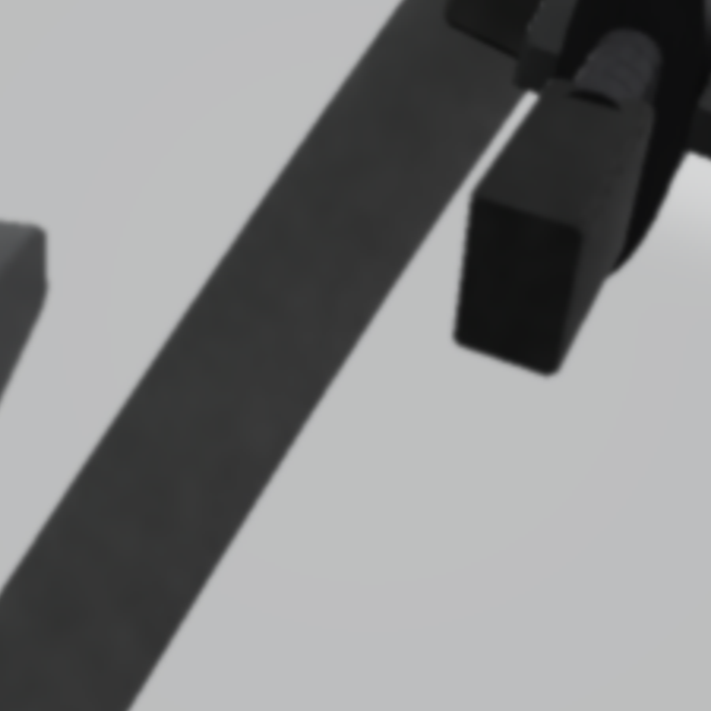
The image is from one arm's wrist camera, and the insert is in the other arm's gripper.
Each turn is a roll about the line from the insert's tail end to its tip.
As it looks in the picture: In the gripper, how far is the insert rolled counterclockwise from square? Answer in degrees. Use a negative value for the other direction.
6
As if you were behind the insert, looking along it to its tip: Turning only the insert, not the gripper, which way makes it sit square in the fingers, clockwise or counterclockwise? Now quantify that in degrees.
Counterclockwise, 6°
